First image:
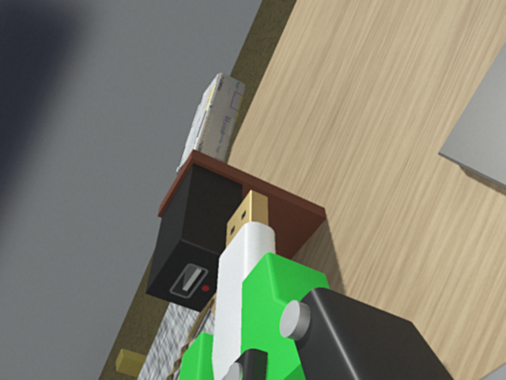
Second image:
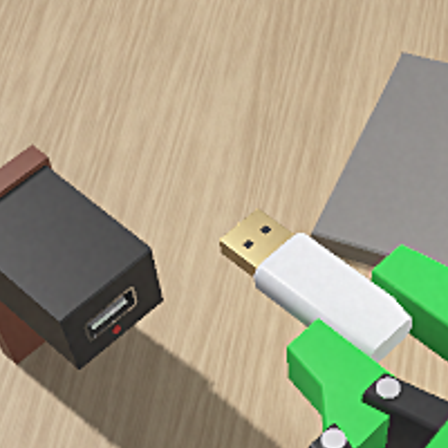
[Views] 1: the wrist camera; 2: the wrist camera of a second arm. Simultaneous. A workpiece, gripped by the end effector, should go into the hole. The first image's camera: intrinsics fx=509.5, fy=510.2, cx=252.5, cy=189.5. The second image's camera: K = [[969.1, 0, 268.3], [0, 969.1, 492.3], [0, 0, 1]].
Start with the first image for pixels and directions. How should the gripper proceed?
Move the workpiece 13.4 mm left and 31.1 mm to the far side. Then guide it straight in.
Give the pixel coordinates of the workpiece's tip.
[247, 210]
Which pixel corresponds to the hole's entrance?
[188, 281]
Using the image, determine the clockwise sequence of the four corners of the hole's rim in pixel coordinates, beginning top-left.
[189, 264], [206, 270], [187, 296], [171, 291]
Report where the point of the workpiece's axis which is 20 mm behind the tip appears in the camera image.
[245, 273]
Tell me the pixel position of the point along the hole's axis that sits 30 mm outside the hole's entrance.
[175, 379]
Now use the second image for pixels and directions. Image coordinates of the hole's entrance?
[111, 313]
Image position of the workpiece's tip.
[239, 230]
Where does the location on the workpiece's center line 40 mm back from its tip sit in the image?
[377, 333]
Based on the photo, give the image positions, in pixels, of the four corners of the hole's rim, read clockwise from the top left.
[86, 325], [130, 288], [135, 303], [91, 339]
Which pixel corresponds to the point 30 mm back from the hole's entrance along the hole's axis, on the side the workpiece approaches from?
[210, 397]
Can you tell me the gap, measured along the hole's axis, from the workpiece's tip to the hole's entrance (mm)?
4.0 mm
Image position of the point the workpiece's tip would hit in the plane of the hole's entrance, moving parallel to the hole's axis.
[226, 220]
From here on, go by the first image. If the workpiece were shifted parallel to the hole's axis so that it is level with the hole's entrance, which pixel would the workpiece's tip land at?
[247, 199]
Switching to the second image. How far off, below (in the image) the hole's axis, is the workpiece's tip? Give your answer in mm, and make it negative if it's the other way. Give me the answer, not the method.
-30.7
